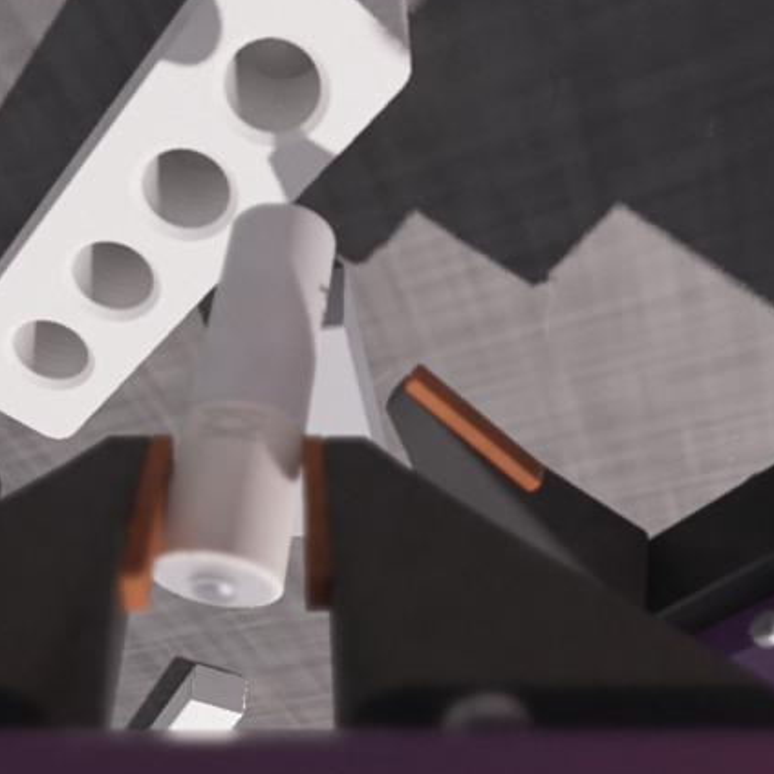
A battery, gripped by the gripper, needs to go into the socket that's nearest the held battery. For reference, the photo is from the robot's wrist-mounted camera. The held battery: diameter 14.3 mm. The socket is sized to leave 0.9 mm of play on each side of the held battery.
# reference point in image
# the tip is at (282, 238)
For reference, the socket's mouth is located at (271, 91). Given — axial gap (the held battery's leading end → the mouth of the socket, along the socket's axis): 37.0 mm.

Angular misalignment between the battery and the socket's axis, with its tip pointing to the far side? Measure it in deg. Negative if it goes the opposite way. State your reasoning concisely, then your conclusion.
Tip at (282, 238)
50 mm back along its center line: (215, 584)
If it were straight, that would be at (246, 520)
The difference has a component of 82.5 px to the far side
At about 6.13 px/mm, that's 82.5 / 6.13 = 13.5 mm
Its rear end leans asin(13.5 / 50) = 16° that way, so its tip points to the near side
Final answer: -16

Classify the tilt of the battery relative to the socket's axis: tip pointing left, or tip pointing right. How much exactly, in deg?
Right, 2 deg

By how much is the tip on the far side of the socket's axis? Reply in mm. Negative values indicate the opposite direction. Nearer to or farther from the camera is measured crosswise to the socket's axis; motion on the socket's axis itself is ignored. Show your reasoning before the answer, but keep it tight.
Tip at (282, 238), socket at (271, 91)
Gap along the axis ≈ 37.0 mm
Pushed straight in, it lands at (298, 117)
Its miss has a component of 21.2 px to the far side
Scale that way ≈ 5.86 px/mm
Offset = 21.2 / 5.86 = 3.6 mm
Final answer: 3.6

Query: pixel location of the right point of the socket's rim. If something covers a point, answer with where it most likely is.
(320, 99)

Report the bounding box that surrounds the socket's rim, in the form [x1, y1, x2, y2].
[221, 40, 321, 137]

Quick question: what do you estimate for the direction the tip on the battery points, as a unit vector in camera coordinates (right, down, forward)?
[0.14, -0.84, 0.52]

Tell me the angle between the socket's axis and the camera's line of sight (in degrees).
24 deg
